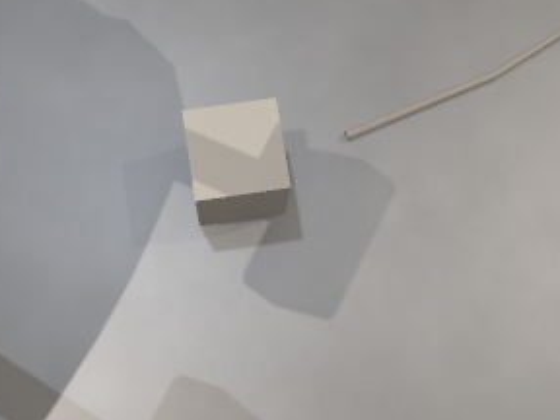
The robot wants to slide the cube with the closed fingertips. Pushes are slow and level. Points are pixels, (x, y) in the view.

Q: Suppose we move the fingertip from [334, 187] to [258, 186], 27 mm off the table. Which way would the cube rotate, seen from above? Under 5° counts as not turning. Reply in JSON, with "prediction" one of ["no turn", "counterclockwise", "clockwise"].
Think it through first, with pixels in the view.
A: In the view, it goes mostly left.
The center of mass is at [235, 164]. Projected to the push's height, it's at [236, 155].
The push's line passes below the center of mass.
Pushing left, below the center of mass, turns it clockwise.
Answer: {"prediction": "clockwise"}
